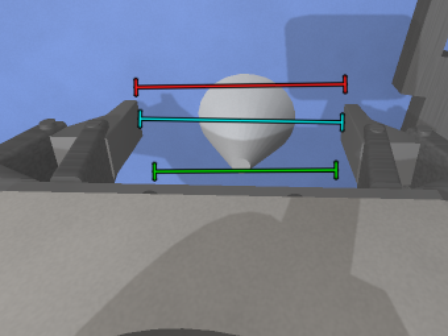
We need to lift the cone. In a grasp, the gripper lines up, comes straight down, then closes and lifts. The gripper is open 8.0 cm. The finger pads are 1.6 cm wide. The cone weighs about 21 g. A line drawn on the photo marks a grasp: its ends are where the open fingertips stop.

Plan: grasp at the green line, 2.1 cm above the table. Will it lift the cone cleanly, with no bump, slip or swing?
No.
